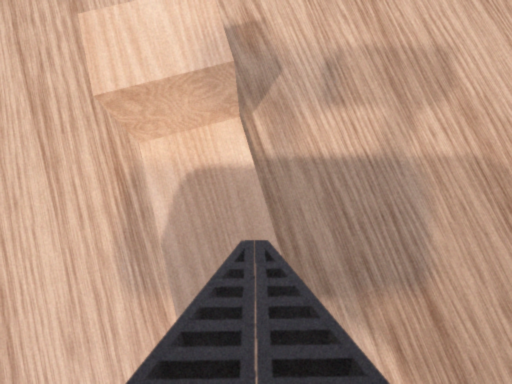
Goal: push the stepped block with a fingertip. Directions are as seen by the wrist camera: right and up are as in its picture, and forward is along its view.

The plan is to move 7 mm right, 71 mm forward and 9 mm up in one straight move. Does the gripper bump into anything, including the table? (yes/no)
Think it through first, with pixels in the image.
Path of the gripper's tip: [254, 246] to [267, 206]
Height above the table: 52 mm to -15 mm
After 38 mm, a finger hits the stepped block at [262, 225].
Answer: yes

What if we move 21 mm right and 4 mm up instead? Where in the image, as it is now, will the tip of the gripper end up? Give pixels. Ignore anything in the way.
[318, 234]

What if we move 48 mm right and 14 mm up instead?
[402, 203]

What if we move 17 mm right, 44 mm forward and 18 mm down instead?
[290, 267]

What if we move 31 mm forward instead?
[255, 233]
